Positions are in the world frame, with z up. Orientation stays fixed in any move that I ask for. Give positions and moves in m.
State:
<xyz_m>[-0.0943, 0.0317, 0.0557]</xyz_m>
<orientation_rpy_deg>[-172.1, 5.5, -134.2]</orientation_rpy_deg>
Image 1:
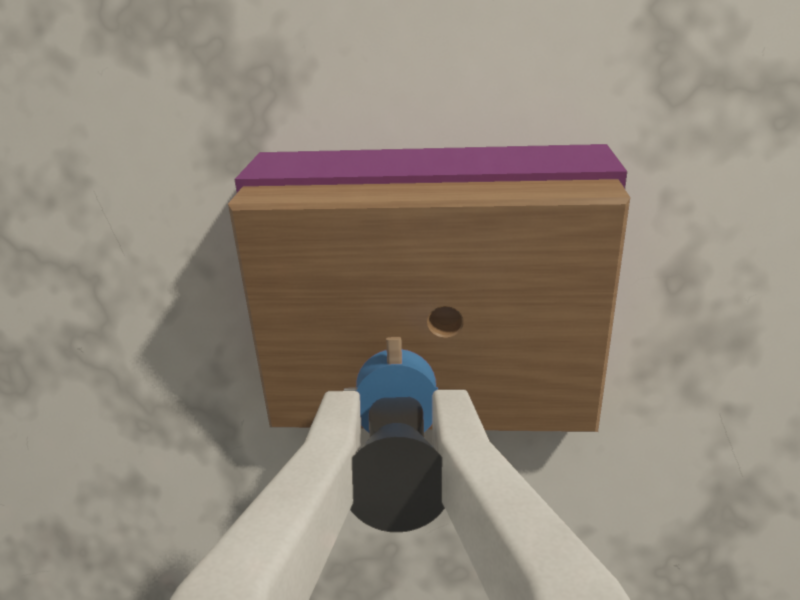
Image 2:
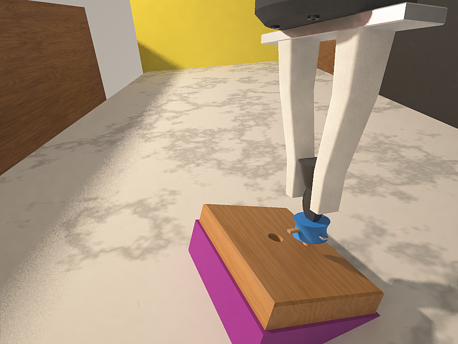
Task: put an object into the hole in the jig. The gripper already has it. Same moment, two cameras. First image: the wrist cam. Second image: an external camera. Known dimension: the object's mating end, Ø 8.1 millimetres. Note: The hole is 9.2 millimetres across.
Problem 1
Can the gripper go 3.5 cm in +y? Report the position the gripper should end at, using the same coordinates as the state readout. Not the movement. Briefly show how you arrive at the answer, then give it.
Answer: Now at [-0.0943, 0.0317, 0.0557]
Move by [0.0000, 0.0350, 0.0000]
x: -0.0943 + 0.0000 = -0.0943
y: 0.0317 + 0.0350 = 0.0667
z: 0.0557 + 0.0000 = 0.0557
=> [-0.0943, 0.0667, 0.0557]
